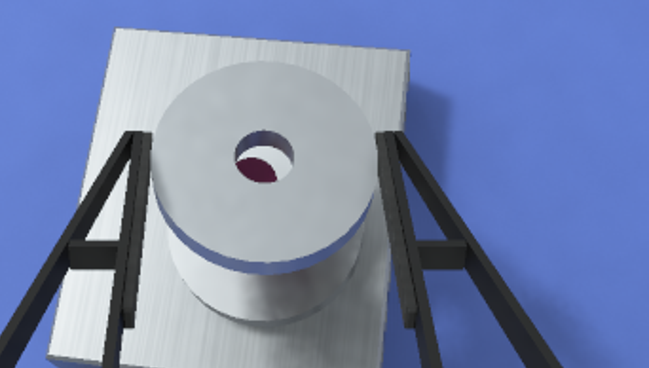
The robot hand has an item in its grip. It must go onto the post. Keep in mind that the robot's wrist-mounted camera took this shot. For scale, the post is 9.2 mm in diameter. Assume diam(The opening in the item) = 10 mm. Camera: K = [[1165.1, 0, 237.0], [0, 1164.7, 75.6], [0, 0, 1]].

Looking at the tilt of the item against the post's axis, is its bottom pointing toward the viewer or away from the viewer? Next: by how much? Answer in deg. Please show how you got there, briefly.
Bottom at [263, 171]
10 mm back along its center line: [264, 142]
If it were straight, that would be at [257, 150]
The difference has a component of 5.7 px away from the viewer
At about 5.74 px/mm, that's 5.7 / 5.74 = 1.0 mm
Its tail end leans asin(1.0 / 10) = 6° that way, so its bottom points toward the viewer
Answer: Toward, 6 deg

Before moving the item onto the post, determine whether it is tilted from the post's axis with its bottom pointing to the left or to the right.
Left
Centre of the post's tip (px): [250, 180]
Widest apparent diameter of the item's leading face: 222 px
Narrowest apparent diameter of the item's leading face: 197 px
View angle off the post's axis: 20 deg
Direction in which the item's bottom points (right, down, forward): [0.00, 0.53, 0.85]
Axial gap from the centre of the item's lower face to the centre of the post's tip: 3.5 mm
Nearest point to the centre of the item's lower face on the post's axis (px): [247, 173]
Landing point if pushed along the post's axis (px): [265, 178]
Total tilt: 10 deg
